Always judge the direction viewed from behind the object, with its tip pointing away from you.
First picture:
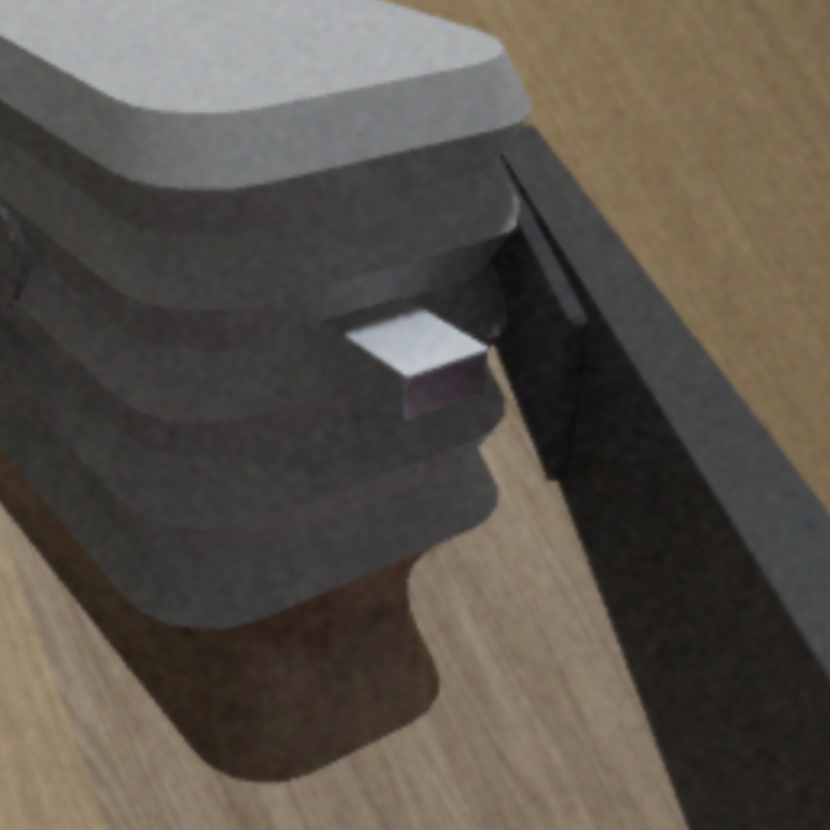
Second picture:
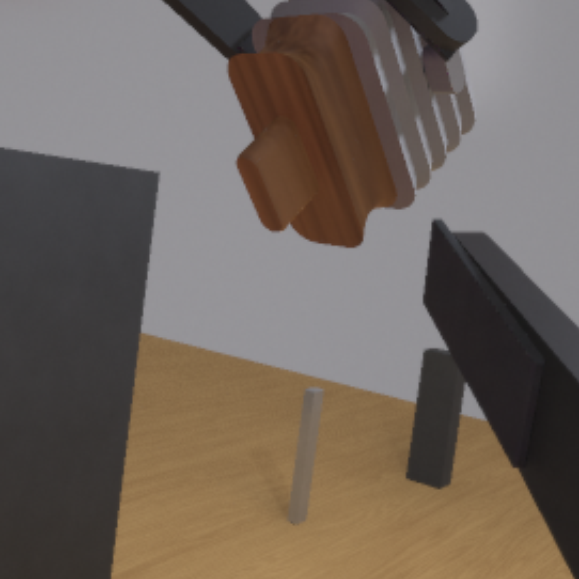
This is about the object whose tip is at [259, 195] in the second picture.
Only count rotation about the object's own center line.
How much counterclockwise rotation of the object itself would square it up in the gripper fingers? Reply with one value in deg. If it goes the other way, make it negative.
-31

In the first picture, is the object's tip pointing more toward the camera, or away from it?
away

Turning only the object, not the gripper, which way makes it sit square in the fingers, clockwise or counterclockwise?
clockwise
